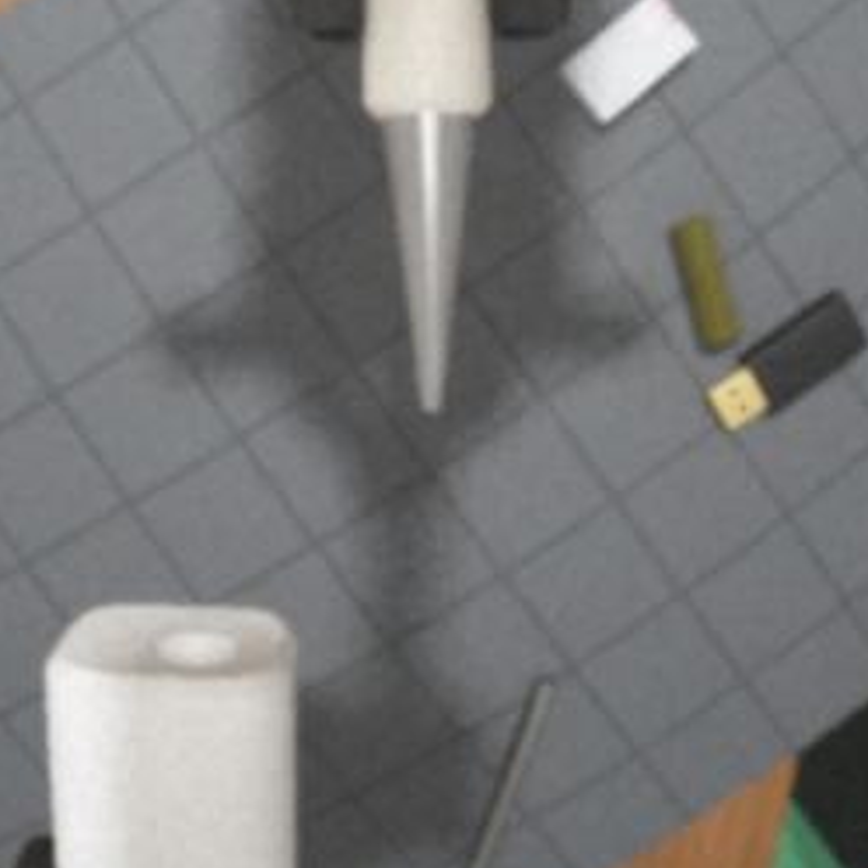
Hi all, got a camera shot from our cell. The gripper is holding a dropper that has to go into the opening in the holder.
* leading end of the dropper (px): (431, 409)
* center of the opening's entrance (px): (196, 649)
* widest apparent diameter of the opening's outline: 91 px
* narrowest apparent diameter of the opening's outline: 29 px
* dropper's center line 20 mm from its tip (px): (429, 168)
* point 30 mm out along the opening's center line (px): (193, 331)
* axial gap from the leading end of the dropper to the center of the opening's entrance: 24 mm
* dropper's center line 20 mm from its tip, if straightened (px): (429, 168)
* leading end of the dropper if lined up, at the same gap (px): (193, 397)
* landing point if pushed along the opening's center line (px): (429, 680)

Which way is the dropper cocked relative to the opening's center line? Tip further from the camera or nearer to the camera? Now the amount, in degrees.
0.0 degrees

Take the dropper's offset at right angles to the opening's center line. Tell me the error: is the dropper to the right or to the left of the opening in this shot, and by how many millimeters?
To the right, 20 millimeters

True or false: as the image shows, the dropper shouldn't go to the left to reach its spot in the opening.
False

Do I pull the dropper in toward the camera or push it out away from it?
Push it out away from the camera, 8 mm.
